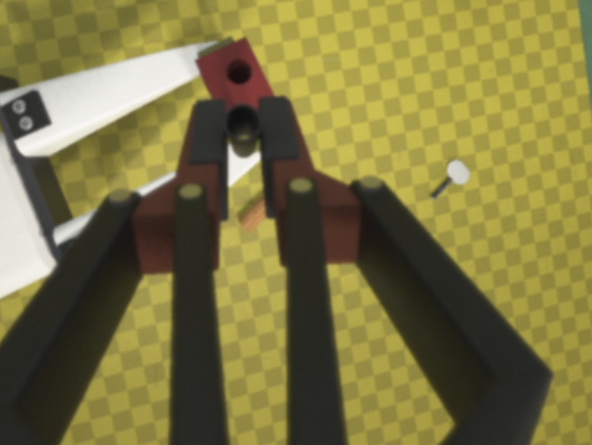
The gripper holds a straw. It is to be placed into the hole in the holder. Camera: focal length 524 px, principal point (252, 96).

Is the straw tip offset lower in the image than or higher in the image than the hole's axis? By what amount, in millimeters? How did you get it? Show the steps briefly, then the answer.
Tip at (243, 146), hole at (239, 72)
Gap along the axis ≈ 0.1 mm
Pushed straight in, it lands at (243, 146)
Its miss has a component of 74.3 px toward the bottom of the picture
Scale that way ≈ 2.55 px/mm
Offset = 74.3 / 2.55 = 29.1 mm
Answer: 29.1 mm lower
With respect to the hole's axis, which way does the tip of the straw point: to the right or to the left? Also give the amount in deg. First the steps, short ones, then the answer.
Tip at (243, 146)
50 mm back along its center line: (243, 132)
If it were straight, that would be at (243, 132)
The difference has a component of 0.0 px to the left
At about 3.46 px/mm, that's 0.0 / 3.46 = 0.0 mm
Its back end leans asin(0.0 / 50) = 0° that way
Answer: 0°
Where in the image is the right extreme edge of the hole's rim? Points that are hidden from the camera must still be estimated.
(252, 72)
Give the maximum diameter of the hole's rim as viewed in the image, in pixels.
26
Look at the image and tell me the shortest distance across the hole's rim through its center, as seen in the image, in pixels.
25
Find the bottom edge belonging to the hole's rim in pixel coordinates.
(239, 84)
